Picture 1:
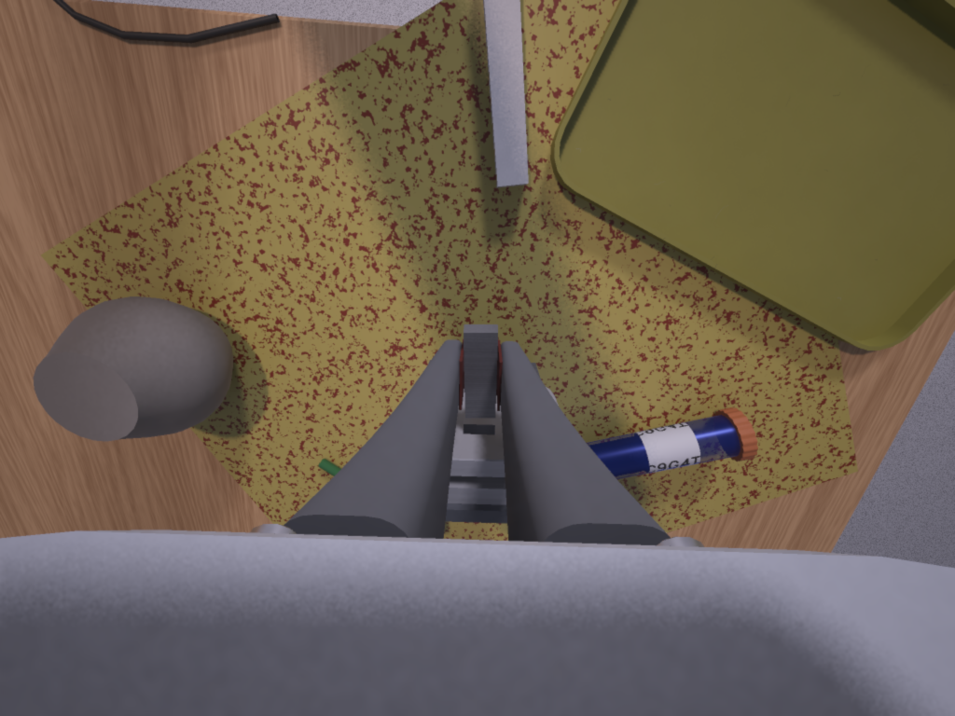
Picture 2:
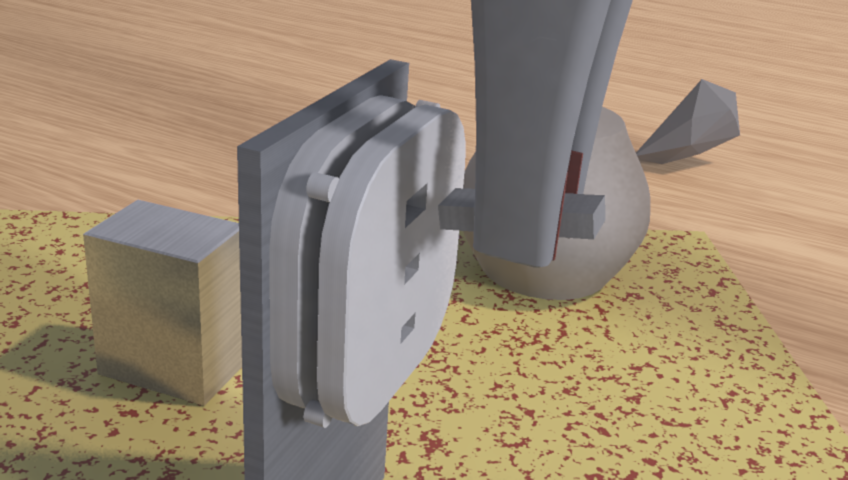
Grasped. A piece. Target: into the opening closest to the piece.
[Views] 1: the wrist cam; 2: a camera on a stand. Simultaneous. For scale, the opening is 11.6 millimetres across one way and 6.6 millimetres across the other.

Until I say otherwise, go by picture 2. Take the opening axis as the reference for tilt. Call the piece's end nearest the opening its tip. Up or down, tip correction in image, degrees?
Up 10°

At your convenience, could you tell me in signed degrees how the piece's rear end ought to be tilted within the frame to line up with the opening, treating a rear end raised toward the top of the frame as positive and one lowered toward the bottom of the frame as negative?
-10°

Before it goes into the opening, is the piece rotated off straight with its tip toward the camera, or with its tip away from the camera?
It's rotated with its tip away from the camera.

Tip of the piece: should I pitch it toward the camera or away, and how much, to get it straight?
Toward, 4°

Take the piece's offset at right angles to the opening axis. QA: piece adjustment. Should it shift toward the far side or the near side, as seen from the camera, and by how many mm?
Far side, 0.8 mm

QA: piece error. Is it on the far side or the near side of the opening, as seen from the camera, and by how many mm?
Near side, 0.8 mm

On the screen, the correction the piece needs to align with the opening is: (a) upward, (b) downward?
(b) downward

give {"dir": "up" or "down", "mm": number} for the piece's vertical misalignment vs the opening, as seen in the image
{"dir": "up", "mm": 1.0}
